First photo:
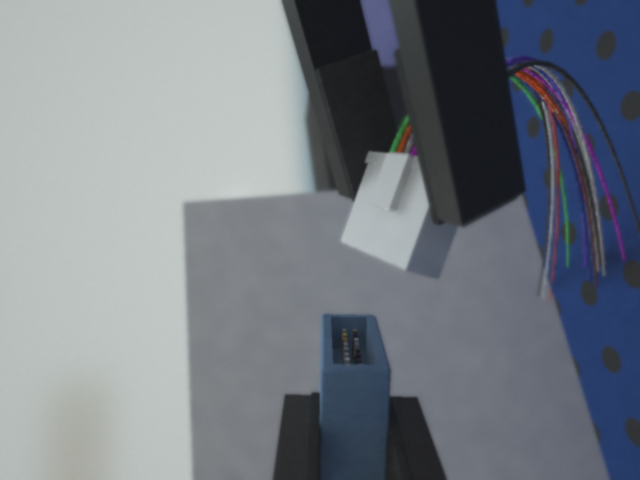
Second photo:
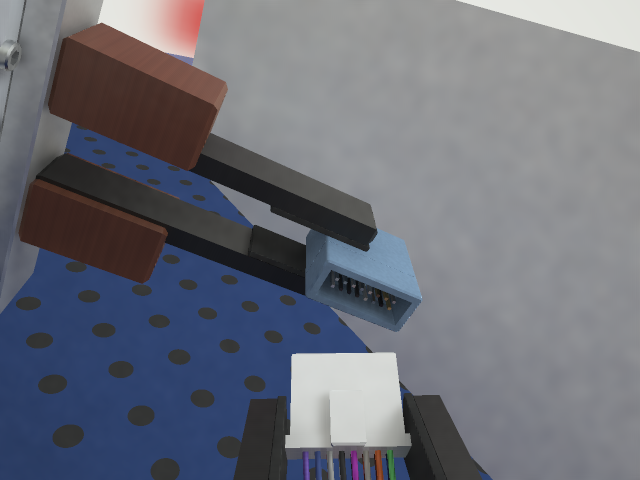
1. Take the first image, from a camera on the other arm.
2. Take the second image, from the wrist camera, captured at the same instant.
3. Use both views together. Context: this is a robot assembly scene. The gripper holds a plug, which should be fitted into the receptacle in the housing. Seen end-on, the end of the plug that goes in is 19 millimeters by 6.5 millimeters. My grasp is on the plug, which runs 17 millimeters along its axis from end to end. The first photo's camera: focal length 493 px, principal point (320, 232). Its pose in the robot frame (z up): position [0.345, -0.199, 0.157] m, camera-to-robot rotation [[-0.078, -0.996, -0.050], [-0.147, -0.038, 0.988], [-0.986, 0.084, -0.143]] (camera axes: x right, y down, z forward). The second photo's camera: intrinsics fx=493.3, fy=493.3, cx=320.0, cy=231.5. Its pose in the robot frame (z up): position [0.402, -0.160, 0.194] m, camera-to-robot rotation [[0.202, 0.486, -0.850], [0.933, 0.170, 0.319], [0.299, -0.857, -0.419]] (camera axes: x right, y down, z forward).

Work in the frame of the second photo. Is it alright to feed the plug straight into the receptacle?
No. Swing the plug's tail end 2° right and 21° to the near side, pivoting on its leading end. Twist it 27° clockwise, as seen from its tail end. Shift the plug 6 mm right and 2 mm to the near side. Then slide it straight in.
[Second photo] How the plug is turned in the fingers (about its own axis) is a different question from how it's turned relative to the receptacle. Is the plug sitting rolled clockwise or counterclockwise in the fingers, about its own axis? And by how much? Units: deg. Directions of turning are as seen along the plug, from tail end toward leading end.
0°
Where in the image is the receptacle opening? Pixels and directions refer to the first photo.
(352, 338)
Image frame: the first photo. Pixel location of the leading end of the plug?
(385, 259)
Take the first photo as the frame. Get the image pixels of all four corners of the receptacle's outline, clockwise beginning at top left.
(330, 316), (367, 317), (378, 364), (332, 364)
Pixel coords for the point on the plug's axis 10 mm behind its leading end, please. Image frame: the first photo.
(406, 201)
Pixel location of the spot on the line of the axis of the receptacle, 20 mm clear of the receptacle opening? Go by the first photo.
(355, 225)
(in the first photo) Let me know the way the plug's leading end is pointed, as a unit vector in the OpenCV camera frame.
[-0.33, 0.94, 0.04]
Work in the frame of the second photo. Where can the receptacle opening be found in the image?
(364, 298)
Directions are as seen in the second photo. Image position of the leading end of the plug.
(342, 359)
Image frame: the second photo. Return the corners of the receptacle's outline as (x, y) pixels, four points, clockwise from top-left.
(331, 269), (412, 302), (395, 325), (315, 294)
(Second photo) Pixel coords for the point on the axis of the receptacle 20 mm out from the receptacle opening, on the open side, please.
(374, 369)
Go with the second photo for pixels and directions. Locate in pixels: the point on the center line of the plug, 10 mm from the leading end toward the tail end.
(345, 413)
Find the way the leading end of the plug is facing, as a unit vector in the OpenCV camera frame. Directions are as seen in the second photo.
[-0.02, -0.78, 0.62]
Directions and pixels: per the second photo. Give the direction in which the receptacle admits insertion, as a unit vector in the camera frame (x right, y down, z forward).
[-0.02, -0.51, 0.86]
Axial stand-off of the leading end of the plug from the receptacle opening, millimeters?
15 mm
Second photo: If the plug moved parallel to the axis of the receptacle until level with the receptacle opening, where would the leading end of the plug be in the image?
(339, 307)
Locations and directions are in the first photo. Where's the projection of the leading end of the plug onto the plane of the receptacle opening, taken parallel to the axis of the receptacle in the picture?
(380, 347)
